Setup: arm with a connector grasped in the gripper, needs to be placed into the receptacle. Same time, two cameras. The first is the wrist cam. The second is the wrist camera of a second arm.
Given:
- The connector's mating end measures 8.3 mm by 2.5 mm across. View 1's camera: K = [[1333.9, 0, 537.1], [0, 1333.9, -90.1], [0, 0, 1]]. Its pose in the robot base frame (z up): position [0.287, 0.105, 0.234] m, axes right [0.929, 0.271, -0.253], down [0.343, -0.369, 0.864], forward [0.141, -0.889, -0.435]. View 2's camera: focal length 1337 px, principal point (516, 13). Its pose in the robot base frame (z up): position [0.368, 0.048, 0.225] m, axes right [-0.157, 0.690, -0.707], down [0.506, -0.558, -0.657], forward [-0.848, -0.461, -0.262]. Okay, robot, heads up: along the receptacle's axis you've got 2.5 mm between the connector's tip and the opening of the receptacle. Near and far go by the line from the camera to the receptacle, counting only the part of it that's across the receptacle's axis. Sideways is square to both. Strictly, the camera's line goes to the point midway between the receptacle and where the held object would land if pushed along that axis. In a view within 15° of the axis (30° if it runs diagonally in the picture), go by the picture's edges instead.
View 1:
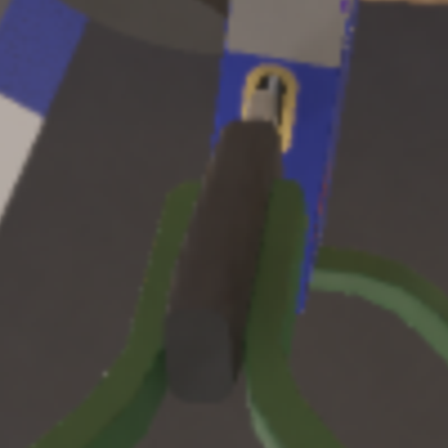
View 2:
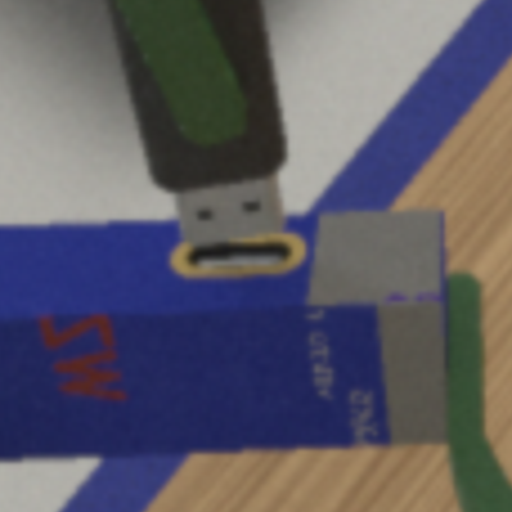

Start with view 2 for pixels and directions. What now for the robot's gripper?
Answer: Turn the connector 9 degrees clockwise, as seen from its tail end. Then push it straight in.

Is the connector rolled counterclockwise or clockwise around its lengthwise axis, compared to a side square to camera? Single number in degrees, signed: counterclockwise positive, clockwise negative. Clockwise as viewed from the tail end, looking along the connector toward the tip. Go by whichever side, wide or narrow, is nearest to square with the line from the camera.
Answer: -7
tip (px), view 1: (264, 124)
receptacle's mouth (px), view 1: (268, 111)
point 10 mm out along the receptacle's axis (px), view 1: (249, 164)
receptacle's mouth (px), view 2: (239, 254)
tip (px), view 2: (235, 232)
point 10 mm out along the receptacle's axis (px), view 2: (222, 156)
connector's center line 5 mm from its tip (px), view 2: (225, 184)
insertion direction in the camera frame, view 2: [0.02, 0.86, 0.51]
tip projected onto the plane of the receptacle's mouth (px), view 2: (239, 255)
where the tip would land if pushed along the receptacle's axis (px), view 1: (269, 111)
